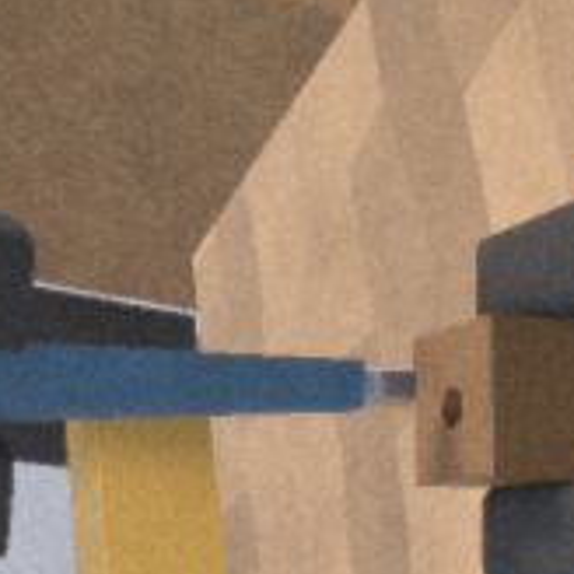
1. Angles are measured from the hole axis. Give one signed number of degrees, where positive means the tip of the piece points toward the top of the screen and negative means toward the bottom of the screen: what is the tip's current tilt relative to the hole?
2
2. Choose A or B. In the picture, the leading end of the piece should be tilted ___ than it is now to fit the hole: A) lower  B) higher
A
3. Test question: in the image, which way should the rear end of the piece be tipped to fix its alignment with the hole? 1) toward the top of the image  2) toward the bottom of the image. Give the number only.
1
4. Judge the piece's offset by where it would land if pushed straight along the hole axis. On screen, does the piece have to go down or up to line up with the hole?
Down
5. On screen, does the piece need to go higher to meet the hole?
No
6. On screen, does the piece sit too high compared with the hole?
Yes
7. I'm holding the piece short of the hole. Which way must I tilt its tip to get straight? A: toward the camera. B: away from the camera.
B
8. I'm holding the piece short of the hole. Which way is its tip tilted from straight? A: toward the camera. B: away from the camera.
A
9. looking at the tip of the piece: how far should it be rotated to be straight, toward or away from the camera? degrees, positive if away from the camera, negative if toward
+13°
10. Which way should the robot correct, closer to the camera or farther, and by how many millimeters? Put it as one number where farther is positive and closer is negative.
-1 mm
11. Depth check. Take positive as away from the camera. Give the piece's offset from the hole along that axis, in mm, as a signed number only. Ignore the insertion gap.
+1
